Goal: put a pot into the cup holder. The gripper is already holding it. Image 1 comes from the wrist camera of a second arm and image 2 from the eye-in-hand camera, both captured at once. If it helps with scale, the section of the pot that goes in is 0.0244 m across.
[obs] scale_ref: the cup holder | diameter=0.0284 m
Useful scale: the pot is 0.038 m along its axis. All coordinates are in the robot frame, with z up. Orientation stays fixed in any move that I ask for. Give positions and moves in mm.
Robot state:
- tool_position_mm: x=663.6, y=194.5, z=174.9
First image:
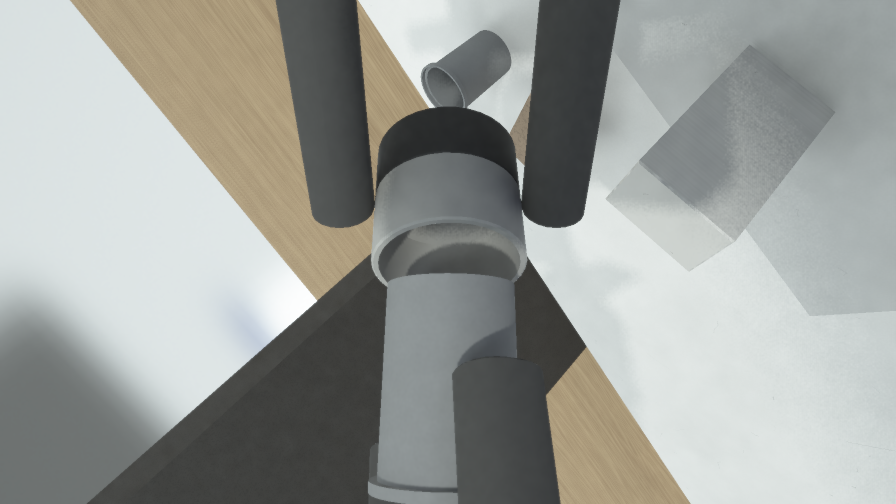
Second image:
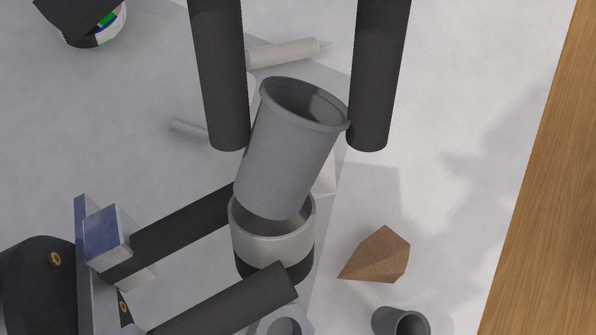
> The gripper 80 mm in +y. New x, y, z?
x=663.6, y=274.5, z=174.9
